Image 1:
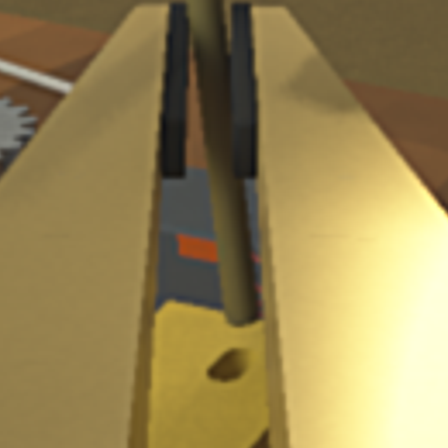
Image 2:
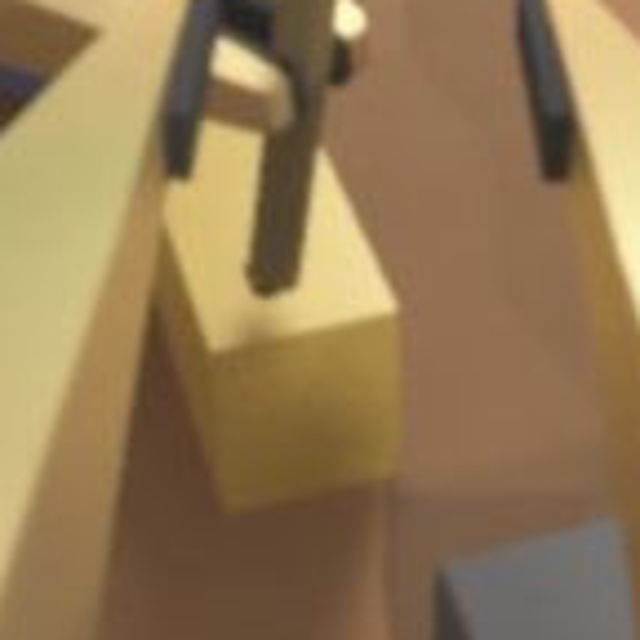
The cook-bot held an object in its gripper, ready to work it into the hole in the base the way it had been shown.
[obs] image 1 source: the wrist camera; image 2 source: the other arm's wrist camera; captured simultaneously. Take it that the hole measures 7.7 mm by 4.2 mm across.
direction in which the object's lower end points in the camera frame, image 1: [0.12, 0.99, 0.13]
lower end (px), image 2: [273, 273]
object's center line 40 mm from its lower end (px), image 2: [307, 8]
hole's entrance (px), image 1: [232, 364]
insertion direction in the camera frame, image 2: [0.01, 0.85, 0.53]
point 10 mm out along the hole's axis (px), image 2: [259, 217]
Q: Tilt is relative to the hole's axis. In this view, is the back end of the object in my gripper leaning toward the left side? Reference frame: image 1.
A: Yes
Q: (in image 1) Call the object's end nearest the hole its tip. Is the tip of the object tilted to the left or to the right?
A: The tip is tilted to the right.
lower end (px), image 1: [242, 314]
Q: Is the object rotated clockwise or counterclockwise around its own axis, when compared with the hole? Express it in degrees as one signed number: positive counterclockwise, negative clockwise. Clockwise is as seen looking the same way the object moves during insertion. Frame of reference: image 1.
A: 28
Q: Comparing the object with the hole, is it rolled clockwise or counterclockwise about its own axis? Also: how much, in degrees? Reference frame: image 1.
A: counterclockwise, 28 degrees
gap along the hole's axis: 4.1 mm
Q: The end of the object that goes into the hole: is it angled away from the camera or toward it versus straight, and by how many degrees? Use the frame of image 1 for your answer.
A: Toward the camera, 7°
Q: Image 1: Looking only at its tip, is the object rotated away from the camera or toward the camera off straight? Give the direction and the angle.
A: Toward the camera, 7°
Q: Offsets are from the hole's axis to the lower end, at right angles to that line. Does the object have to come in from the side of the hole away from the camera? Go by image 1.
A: Yes
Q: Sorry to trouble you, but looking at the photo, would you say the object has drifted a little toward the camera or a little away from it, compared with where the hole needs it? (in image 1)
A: away
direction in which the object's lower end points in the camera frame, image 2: [-0.12, 0.83, 0.55]
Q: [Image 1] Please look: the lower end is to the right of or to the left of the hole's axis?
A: right
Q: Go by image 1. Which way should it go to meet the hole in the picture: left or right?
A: Left
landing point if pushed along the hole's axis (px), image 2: [274, 298]
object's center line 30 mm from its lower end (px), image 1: [212, 56]
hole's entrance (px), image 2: [262, 277]
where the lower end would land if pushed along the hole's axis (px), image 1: [244, 347]
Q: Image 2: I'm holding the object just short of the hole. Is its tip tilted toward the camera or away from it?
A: Away from the camera.
